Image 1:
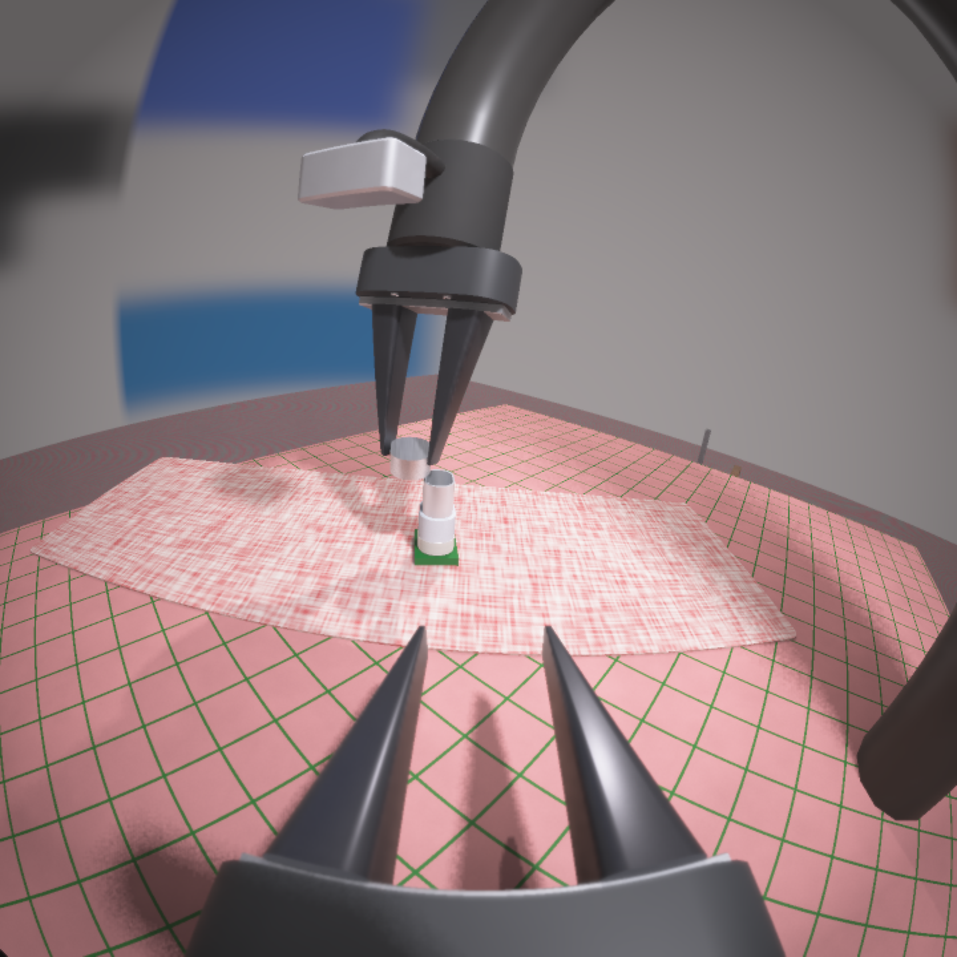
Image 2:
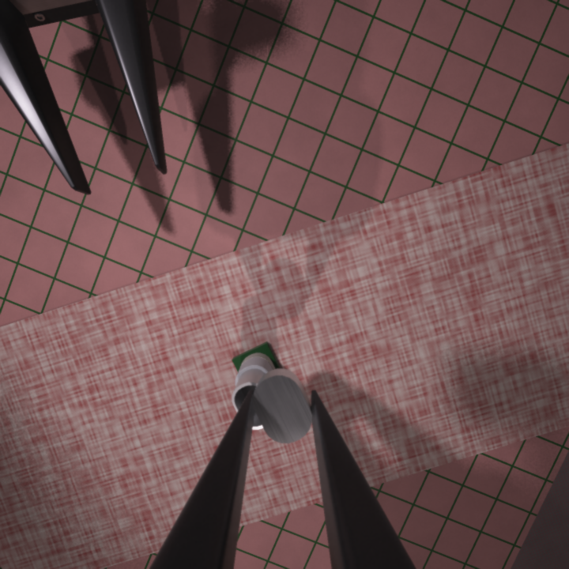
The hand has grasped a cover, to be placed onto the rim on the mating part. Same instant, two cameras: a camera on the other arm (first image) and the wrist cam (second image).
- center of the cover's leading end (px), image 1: (410, 467)
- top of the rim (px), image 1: (439, 477)
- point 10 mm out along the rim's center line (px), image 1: (439, 463)
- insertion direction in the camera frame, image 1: [-0.10, 0.92, 0.38]
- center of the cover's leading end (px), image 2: (283, 399)
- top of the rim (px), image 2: (252, 406)
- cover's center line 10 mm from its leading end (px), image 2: (282, 406)
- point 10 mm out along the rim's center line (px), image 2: (250, 415)
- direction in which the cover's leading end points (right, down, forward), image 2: [0.05, 0.04, 1.00]
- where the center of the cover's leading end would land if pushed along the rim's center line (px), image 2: (283, 394)
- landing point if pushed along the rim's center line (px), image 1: (409, 476)

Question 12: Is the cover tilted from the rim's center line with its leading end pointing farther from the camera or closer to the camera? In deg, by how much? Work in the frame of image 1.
6° farther

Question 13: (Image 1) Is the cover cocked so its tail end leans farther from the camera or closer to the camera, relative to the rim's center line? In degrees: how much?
6° closer

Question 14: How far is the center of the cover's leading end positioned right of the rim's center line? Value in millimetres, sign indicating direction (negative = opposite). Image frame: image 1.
-19.1

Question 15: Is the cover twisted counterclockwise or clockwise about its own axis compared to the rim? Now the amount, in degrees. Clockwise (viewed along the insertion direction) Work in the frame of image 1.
1° counterclockwise

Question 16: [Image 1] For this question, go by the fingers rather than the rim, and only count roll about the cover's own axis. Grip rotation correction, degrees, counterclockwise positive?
-27°

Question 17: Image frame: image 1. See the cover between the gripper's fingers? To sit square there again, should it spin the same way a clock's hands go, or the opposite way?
It should spin the same way as a clock's hands, by 27°.

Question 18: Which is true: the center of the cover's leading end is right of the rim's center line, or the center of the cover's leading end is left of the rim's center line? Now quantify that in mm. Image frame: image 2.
16.8 mm right
